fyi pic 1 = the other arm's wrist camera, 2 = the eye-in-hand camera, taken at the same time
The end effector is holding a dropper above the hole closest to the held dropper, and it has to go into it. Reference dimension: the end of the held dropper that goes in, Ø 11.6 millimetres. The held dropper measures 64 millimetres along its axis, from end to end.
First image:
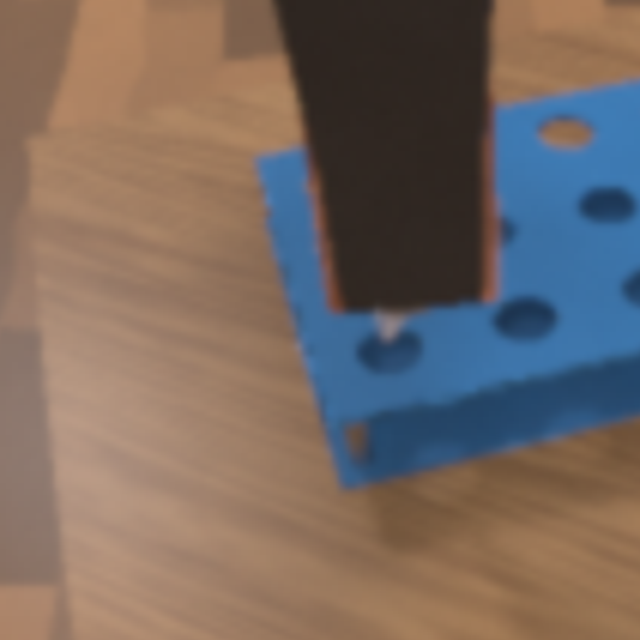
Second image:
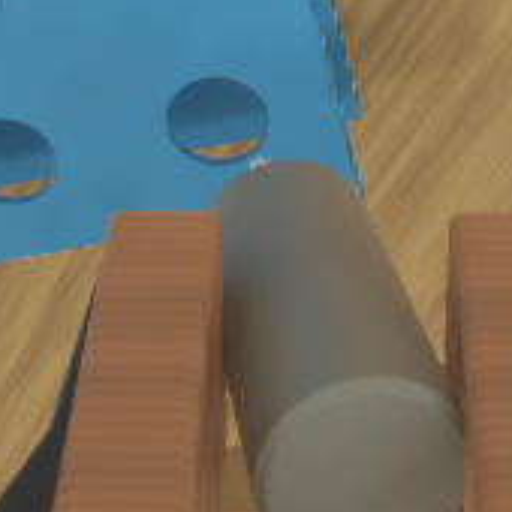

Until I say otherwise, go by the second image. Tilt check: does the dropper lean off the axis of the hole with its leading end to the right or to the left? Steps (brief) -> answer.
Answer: Leading end at [259, 166]
50 mm back along its center line: [337, 393]
If it were straight, that would be at [238, 477]
The difference has a component of 89.5 px to the right
At about 11.05 px/mm, that's 89.5 / 11.05 = 8.1 mm
Its back end leans asin(8.1 / 50) = 9° that way, so its leading end points to the left
So: left

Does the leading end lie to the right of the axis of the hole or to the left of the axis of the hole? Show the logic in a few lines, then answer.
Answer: Leading end at [259, 166], hole at [217, 122]
Gap along the axis ≈ 9.8 mm
Pushed straight in, it lands at [262, 121]
Its miss has a component of 44.9 px to the right
Scale that way ≈ 8.09 px/mm
Offset = 44.9 / 8.09 = 5.6 mm
So: right

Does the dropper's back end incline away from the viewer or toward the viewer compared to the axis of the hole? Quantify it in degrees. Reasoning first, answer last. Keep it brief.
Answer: Leading end at [259, 166]
50 mm back along its center line: [337, 393]
If it were straight, that would be at [238, 477]
The difference has a component of 79.2 px toward the viewer
At about 8.17 px/mm, that's 79.2 / 8.17 = 9.7 mm
Its back end leans asin(9.7 / 50) = 11° that way, so its leading end points away from the viewer
So: 11 degrees toward

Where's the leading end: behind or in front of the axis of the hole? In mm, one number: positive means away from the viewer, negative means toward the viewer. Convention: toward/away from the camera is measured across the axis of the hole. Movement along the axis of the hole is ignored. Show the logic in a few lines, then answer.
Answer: The second image: leading end at [259, 166], hole at [217, 122]
The first image: leading end at [386, 335], hole at [389, 350]
Let g be the gap along the axis, d the offset away from the second image's camera, and s the offset to the right in the second image
s ≈ 5.5 mm
In the second image it looks 4.7 mm out along the axis: 0.55 g + 0.84 d - 0.02 s = 4.7
In the first image it looks -0.2 mm across the axis (right is positive): -0.99 d - 0.17 s = -0.2
Solving: g = 9.9 mm, d = -0.7 mm
So: -0.7
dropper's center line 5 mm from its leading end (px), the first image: [389, 319]
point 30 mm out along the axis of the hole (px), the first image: [377, 234]
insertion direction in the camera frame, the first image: [0.00, 0.70, 0.72]
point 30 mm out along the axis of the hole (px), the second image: [200, 274]
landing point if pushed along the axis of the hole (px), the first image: [391, 370]
